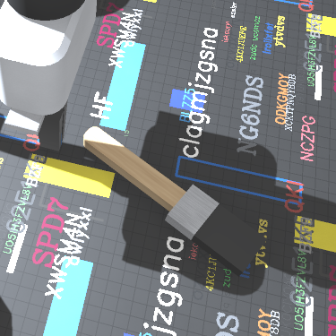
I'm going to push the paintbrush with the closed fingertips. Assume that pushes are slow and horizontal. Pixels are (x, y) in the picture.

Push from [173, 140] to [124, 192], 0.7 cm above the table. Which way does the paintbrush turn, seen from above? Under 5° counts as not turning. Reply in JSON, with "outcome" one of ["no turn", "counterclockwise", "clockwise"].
{"outcome": "counterclockwise"}
